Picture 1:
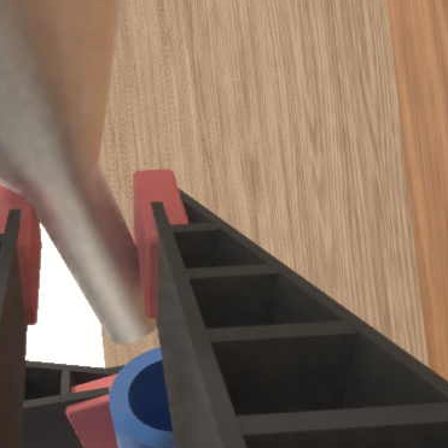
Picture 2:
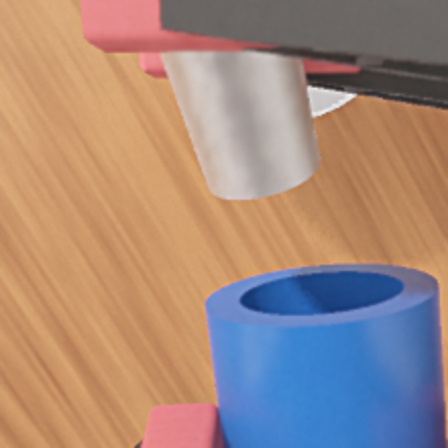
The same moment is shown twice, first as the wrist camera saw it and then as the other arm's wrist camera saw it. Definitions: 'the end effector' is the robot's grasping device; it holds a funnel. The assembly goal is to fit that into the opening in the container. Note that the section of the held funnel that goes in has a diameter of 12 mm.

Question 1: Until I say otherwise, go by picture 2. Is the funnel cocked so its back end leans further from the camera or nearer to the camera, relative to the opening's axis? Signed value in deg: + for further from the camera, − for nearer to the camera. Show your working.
If it were straight, the funnel would be seen about 82° from end-on
It's seen about 68° from end-on
Its back end leans 82 - 68 = 14° nearer to the camera, so its tip points further from the camera
Answer: -14
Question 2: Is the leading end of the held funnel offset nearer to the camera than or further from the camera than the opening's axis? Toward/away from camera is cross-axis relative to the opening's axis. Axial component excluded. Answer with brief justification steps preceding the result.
Picture 2: tip at (264, 172), opening at (321, 291)
Picture 1: tip at (135, 323), opening at (174, 392)
Let g be the gap along the axis, d the offset away from picture 2's camera, and s the offset to the right in picture 2
s ≈ -3.9 mm
In picture 2 it looks 10.3 mm out along the axis: 0.97 g + 0.25 d + 0.01 s = 10.3
In picture 1 it looks -4.3 mm across the axis (right is positive): 1.0 d + 0.06 s = -4.3
Solving: g = 11.7 mm, d = -4.1 mm
Answer: Nearer
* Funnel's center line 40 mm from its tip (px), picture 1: (20, 95)
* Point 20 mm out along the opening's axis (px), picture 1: (158, 290)
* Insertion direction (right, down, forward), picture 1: [0.16, 0.90, 0.40]
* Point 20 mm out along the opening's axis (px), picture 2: (300, 62)
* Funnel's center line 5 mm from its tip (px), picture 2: (249, 116)
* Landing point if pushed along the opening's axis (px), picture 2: (278, 307)
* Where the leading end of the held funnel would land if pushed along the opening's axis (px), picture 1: (145, 378)
